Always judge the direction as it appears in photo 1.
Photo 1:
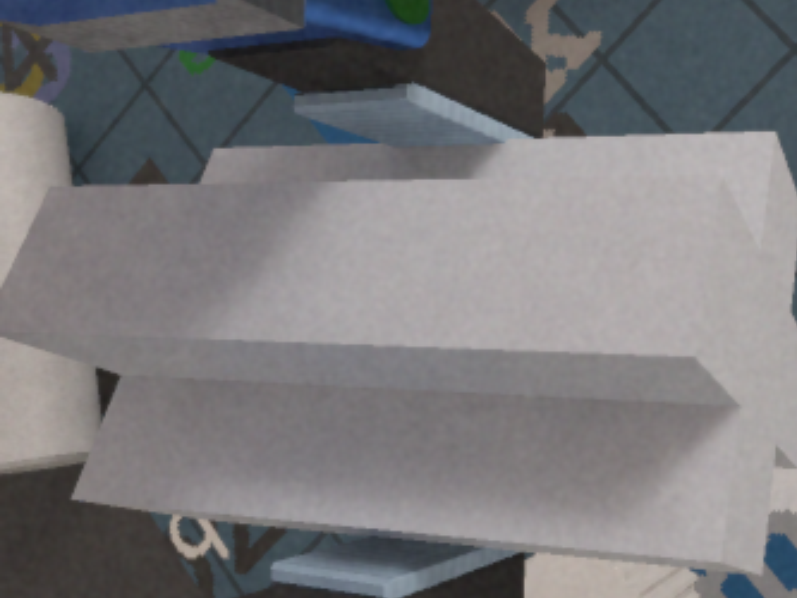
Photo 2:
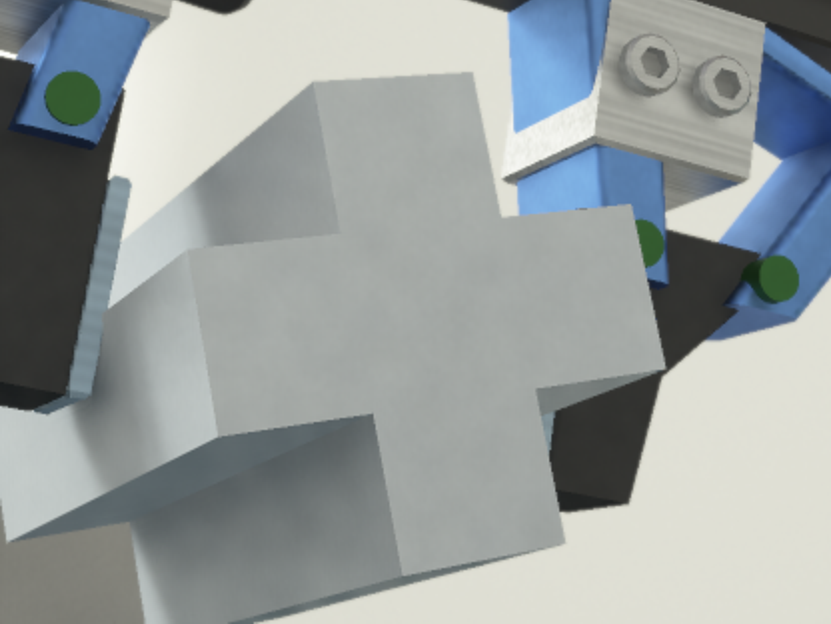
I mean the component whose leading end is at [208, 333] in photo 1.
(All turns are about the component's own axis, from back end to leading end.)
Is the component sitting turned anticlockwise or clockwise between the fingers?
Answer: Clockwise
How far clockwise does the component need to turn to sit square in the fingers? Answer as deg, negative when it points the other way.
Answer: -18.8
